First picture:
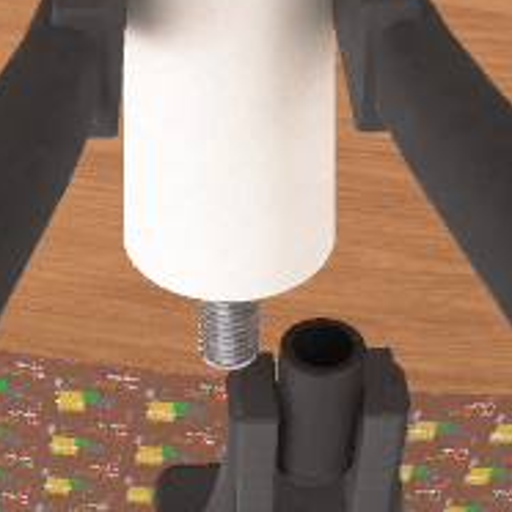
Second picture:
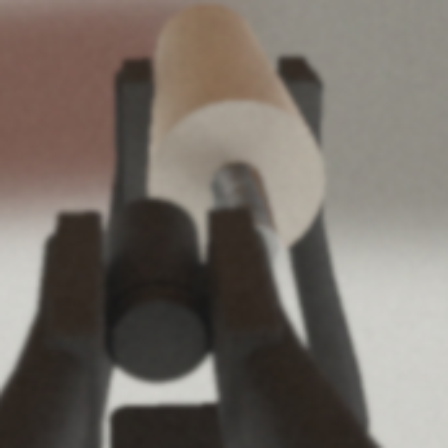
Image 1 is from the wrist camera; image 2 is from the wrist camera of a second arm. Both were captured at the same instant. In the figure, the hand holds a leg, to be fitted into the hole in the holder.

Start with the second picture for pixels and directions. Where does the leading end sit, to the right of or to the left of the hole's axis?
right
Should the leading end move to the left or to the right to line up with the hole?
left
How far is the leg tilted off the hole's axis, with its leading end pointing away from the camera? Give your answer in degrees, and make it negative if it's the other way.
0
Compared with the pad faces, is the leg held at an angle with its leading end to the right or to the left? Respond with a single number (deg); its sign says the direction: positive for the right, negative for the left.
0
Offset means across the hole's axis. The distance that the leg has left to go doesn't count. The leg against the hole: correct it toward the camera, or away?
toward the camera
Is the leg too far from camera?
Yes
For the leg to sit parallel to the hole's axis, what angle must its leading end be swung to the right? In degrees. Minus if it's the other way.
0
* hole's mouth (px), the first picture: (322, 345)
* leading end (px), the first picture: (228, 350)
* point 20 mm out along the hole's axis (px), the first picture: (331, 236)
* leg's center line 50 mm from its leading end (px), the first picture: (229, 31)
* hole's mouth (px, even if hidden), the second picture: (152, 239)
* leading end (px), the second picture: (251, 249)
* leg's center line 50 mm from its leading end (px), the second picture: (221, 116)
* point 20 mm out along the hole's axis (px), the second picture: (147, 177)
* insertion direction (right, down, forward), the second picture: [-0.01, 0.39, -0.92]
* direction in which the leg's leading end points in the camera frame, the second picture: [-0.01, 0.39, -0.92]
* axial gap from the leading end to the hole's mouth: 3 mm
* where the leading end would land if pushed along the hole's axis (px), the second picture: (253, 260)
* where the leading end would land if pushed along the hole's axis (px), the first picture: (228, 365)
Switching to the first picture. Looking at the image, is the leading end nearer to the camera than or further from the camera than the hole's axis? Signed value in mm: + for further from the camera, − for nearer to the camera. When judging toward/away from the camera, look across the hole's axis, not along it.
-4
